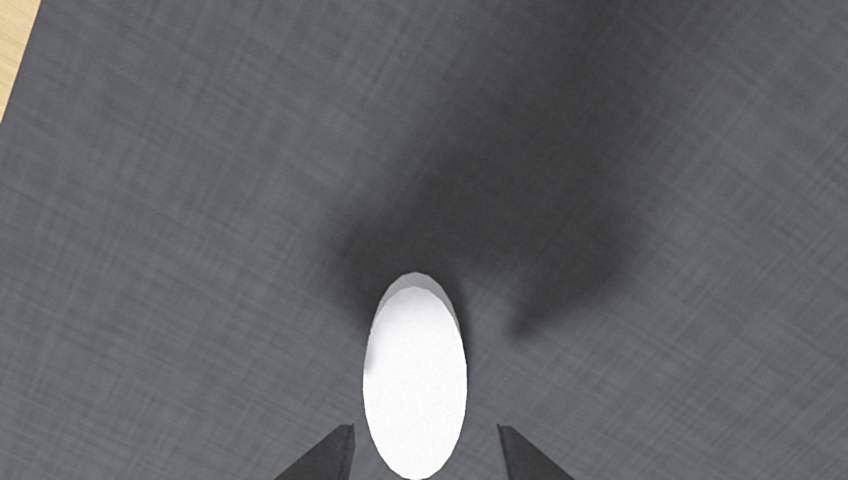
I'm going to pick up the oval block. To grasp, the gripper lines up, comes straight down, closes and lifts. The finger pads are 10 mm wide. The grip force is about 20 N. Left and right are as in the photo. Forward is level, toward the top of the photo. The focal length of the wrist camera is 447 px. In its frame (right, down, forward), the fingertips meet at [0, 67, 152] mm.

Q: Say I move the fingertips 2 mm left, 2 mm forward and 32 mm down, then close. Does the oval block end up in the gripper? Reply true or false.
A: true

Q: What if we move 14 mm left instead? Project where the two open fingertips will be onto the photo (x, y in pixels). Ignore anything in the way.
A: [315, 435] and [455, 436]

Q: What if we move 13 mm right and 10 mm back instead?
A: [394, 458] and [532, 459]

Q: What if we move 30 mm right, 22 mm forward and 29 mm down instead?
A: [440, 334] and [563, 335]
